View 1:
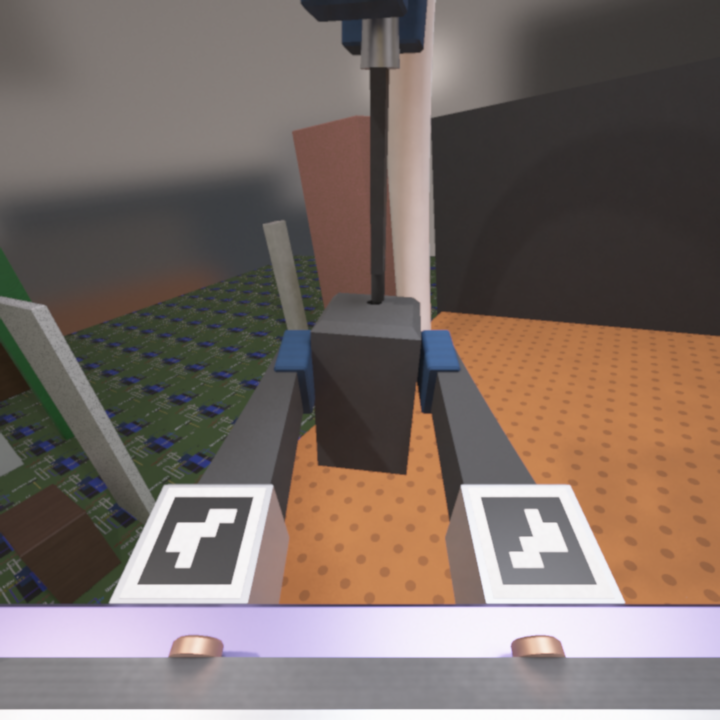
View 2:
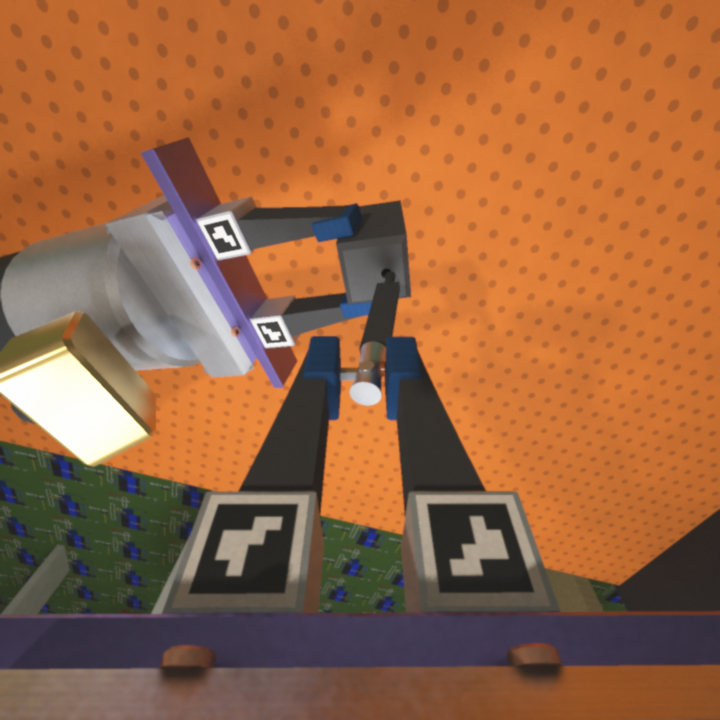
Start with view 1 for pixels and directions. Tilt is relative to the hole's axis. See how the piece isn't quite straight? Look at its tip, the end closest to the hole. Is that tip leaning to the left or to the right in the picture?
Right
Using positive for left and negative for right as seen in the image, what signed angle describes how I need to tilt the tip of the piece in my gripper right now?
1.7°
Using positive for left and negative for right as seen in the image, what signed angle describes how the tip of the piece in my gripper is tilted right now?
-1.7°
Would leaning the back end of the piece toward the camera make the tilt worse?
Yes
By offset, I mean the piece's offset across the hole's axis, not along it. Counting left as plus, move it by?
1 mm
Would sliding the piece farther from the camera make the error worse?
Yes
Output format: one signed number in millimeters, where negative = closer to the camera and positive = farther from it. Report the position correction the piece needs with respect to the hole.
-1
